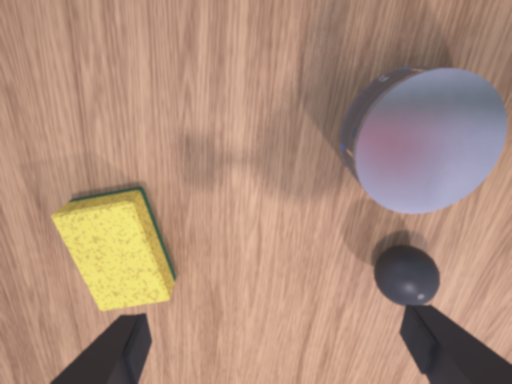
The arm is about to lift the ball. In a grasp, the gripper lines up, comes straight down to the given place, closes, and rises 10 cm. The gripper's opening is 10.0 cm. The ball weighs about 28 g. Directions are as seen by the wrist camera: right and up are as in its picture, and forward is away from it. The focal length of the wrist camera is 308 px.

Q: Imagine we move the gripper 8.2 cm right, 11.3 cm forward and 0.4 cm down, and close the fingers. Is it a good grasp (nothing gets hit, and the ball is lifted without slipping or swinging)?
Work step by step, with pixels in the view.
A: Open fingertips: [308, 266] and [438, 262]
Their height above the table: 1.4 cm
Way in: clear.
The fingers overlap it by 3.0 cm from their tips.
Width at the pads: 4.3 cm
Once gripped, the pads press on it head-on.
Weight: about 28 g
Center of mass: [405, 275], 0.4 cm horizontally from the middle of where it's gripped
The pads can hold that.
Answer: Yes.

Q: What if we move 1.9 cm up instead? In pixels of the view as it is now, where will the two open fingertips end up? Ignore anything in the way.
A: [149, 278] and [401, 270]

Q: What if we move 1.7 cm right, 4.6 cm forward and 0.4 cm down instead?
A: [210, 297] and [392, 291]
